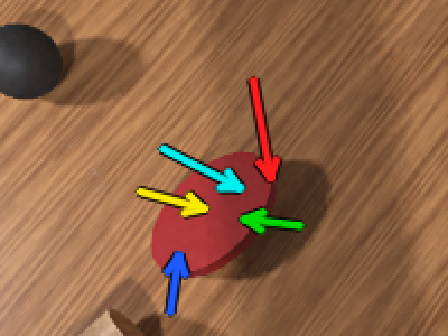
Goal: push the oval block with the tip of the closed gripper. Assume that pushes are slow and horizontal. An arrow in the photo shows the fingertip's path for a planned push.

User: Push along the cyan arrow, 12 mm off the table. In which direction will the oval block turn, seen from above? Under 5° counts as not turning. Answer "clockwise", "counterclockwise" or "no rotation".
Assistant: clockwise

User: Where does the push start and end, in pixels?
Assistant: From (162, 148) to (239, 187)
